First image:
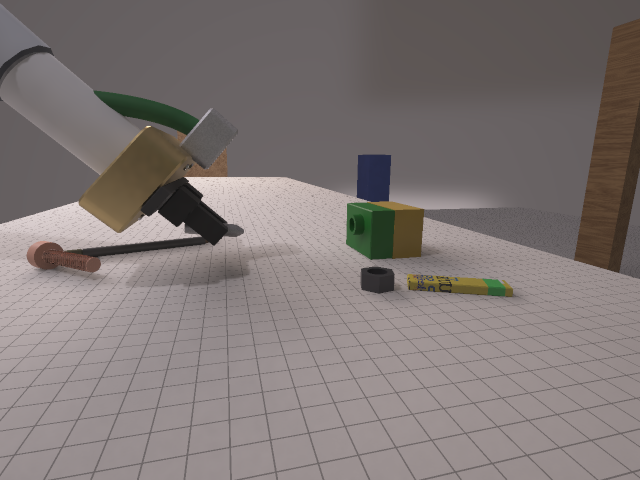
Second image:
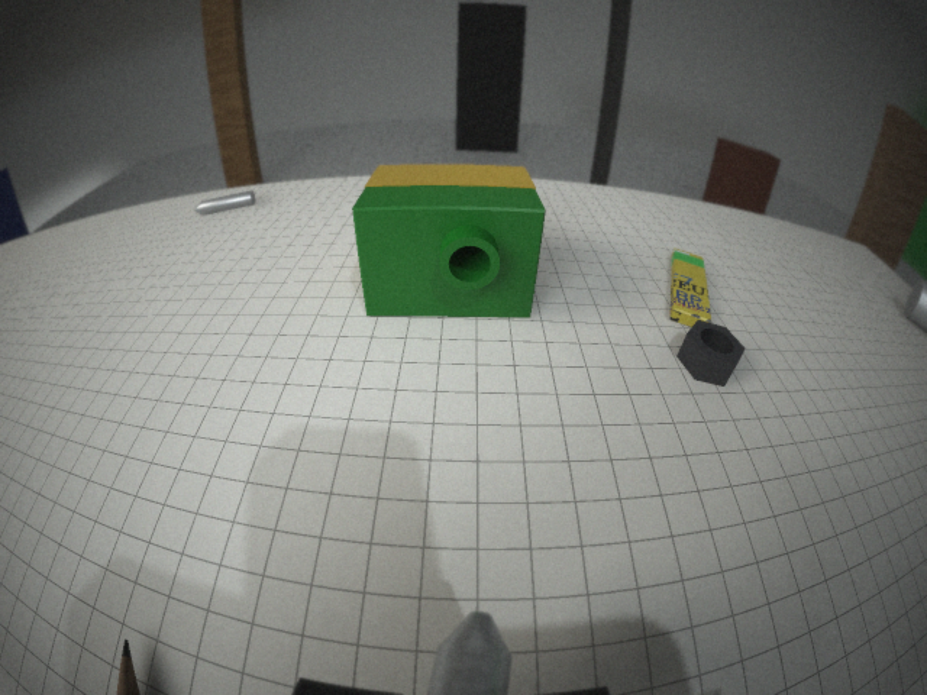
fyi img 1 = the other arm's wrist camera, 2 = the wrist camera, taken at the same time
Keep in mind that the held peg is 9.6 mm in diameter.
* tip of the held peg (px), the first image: (243, 231)
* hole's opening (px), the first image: (351, 224)
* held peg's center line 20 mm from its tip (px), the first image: (216, 229)
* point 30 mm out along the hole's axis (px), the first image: (316, 226)
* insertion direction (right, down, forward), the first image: [0.96, -0.05, 0.27]
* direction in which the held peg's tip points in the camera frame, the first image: [0.99, 0.08, 0.13]
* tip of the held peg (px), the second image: (480, 614)
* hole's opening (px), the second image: (469, 264)
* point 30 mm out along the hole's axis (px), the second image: (472, 333)
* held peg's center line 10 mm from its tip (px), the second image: (469, 683)
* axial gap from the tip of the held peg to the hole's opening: 86.4 mm
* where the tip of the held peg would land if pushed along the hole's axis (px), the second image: (469, 269)
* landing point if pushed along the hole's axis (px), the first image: (351, 226)
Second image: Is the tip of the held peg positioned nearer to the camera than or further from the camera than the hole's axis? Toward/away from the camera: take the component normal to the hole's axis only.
further
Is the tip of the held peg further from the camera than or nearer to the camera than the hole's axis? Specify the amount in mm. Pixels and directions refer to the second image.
1.8 mm further
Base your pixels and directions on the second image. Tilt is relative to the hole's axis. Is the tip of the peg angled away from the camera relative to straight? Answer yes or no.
yes
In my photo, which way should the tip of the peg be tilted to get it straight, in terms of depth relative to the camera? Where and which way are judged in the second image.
Toward the camera
